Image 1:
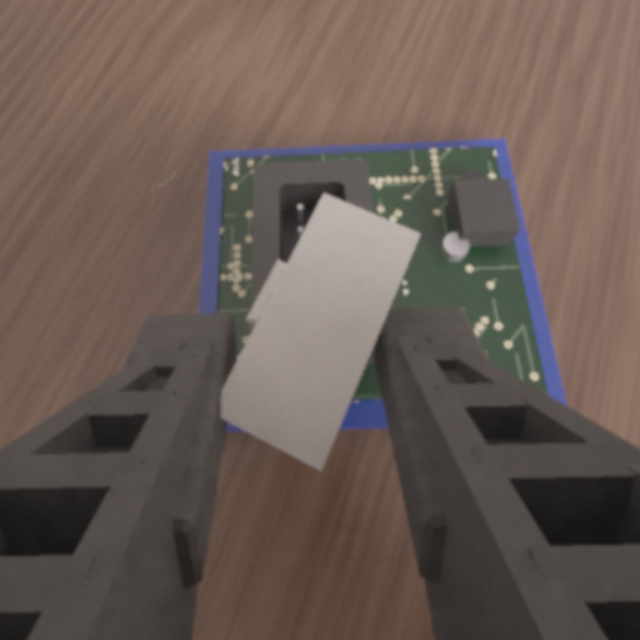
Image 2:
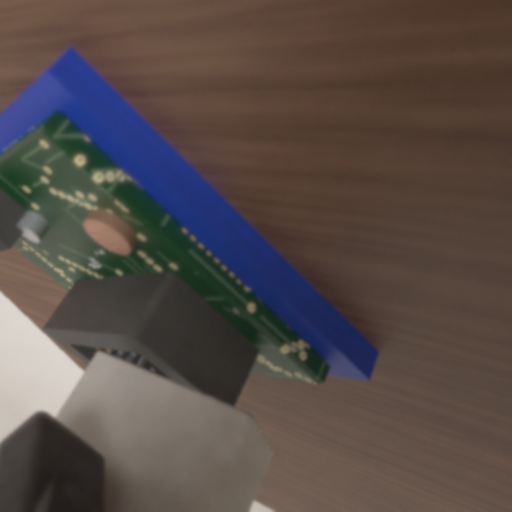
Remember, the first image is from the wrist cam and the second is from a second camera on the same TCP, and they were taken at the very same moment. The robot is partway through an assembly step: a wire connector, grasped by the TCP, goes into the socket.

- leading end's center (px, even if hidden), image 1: [318, 357]
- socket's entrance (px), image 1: [313, 248]
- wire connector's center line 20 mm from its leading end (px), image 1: [321, 325]
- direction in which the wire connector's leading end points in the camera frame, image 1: [0.02, 0.41, 0.91]
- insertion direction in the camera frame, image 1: [0.05, 0.43, 0.90]
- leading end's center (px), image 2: [181, 397]
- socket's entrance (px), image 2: [124, 368]
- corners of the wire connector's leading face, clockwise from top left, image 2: [95, 347], [253, 413], [276, 453], [126, 385]
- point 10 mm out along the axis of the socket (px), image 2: [90, 427]
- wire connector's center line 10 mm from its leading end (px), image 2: [141, 472]
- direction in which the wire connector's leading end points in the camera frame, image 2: [0.50, -0.70, 0.52]
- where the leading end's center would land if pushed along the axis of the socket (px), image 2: [190, 380]
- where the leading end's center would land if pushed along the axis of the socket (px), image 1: [318, 361]
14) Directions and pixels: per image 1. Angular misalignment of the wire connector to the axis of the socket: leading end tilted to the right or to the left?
left
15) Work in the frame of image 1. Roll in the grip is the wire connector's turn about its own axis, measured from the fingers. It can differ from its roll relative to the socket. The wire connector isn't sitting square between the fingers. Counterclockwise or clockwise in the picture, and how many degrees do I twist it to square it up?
Counterclockwise, 27°
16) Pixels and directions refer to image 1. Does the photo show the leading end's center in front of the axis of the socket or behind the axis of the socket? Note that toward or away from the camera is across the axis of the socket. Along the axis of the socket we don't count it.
in front
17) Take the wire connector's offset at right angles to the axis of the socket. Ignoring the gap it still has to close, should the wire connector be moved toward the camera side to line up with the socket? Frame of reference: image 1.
No
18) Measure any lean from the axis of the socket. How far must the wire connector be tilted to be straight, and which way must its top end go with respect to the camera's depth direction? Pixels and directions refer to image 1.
2 degrees, top end away from the camera
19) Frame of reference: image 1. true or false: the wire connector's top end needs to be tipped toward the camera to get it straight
false
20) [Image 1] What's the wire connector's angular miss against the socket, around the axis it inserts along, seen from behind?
27 degrees clockwise
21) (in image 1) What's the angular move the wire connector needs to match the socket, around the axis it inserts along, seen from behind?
27 degrees counterclockwise
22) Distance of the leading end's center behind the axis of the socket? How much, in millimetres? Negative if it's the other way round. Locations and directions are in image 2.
-16
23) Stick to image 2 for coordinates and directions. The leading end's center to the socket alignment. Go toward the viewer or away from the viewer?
away
